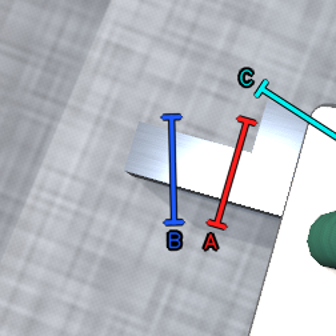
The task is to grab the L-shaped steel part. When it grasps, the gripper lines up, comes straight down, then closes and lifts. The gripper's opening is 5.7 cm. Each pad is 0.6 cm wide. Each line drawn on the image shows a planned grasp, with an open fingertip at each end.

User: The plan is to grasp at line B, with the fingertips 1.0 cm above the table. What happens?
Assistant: It swings in the fingers, since they grip too far from its center of mass.
